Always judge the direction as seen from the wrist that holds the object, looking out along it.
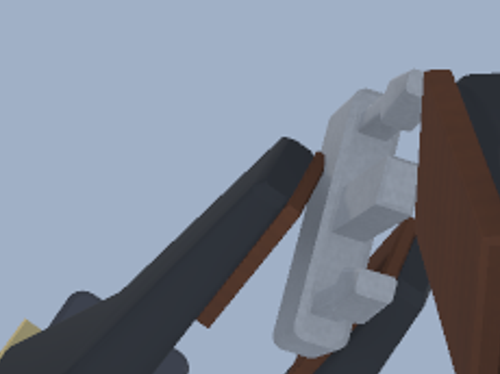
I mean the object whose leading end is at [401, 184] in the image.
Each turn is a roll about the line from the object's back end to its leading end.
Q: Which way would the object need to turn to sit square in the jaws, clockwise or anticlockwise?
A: Anticlockwise
